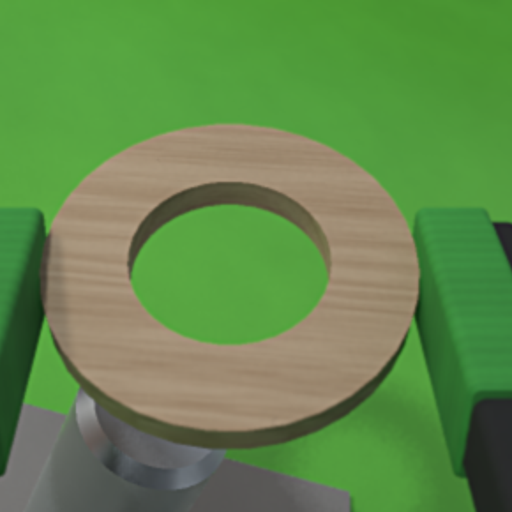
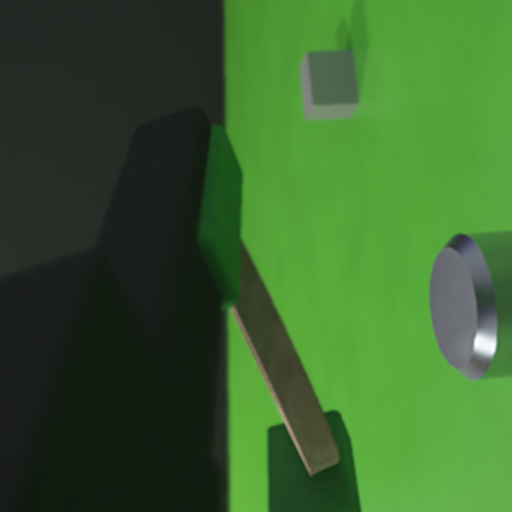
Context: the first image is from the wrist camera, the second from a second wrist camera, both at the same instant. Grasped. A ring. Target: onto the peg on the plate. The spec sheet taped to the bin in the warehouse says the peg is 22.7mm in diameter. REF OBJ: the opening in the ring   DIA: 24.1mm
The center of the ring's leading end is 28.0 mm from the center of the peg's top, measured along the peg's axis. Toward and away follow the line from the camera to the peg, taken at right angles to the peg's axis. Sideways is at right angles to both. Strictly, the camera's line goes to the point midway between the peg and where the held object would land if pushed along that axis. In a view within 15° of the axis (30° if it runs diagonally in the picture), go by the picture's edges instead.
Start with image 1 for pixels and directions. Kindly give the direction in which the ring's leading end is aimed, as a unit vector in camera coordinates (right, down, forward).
[0.00, 0.67, 0.74]
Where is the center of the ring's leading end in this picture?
(229, 280)
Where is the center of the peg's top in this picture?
(158, 408)
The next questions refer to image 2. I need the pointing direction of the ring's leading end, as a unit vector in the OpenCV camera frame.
[0.90, -0.42, 0.07]
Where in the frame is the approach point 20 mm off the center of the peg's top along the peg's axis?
(324, 317)
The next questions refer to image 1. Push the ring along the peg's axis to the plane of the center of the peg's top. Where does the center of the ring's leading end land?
(159, 408)
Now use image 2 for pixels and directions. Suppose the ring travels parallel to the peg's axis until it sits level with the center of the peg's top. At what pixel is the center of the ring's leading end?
(451, 307)
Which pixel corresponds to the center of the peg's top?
(451, 307)
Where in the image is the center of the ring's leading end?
(272, 321)
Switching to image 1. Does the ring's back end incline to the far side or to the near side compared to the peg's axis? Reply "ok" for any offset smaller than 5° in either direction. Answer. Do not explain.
Near side
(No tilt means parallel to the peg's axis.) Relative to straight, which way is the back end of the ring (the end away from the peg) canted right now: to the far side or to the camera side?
Camera side
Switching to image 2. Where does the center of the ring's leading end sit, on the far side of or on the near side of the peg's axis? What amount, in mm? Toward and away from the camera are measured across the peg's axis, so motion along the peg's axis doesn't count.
0.0 mm
